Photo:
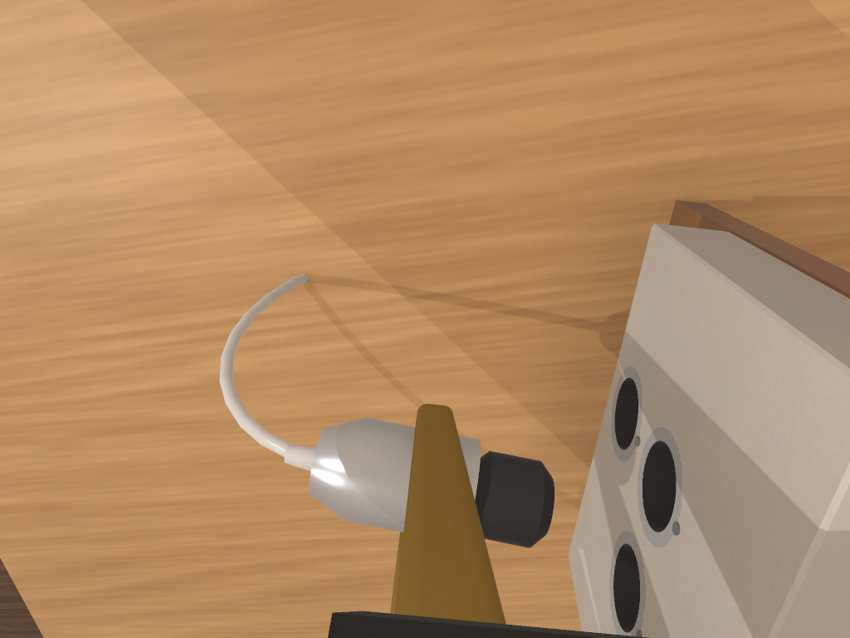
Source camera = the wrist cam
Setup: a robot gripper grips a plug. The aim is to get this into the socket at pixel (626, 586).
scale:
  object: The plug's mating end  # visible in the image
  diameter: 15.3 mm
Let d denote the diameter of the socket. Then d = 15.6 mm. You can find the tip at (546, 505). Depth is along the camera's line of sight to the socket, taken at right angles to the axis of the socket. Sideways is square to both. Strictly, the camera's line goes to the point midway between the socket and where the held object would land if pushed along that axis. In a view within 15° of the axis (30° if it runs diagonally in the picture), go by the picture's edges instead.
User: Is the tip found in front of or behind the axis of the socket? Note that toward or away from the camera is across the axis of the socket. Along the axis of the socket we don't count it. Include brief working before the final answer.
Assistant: Tip at (546, 505), socket at (626, 586)
Gap along the axis ≈ 18.2 mm
Pushed straight in, it lands at (647, 520)
Its miss has a component of 21.4 px toward the viewer
Scale that way ≈ 1.89 px/mm
Offset = 21.4 / 1.89 = 11.3 mm
Answer: in front
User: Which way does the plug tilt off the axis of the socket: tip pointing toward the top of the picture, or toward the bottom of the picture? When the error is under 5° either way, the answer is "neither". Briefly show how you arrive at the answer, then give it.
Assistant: Tip at (546, 505)
30 mm back along its center line: (385, 473)
If it were straight, that would be at (384, 482)
The difference has a component of 8.1 px toward the top of the picture
At about 5.65 px/mm, that's 8.1 / 5.65 = 1.4 mm
Its rear end leans asin(1.4 / 30) = 3° that way, so its tip points toward the bottom of the picture
Answer: neither
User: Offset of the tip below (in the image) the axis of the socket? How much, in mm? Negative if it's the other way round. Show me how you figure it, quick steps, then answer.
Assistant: Tip at (546, 505), socket at (626, 586)
Gap along the axis ≈ 18.2 mm
Pushed straight in, it lands at (647, 520)
Its miss has a component of 69.3 px toward the top of the picture
Scale that way ≈ 5.78 px/mm
Offset = 69.3 / 5.78 = 12.0 mm
Answer: -12.0
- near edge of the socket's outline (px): (640, 591)
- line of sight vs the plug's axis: 77°
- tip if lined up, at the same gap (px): (531, 572)
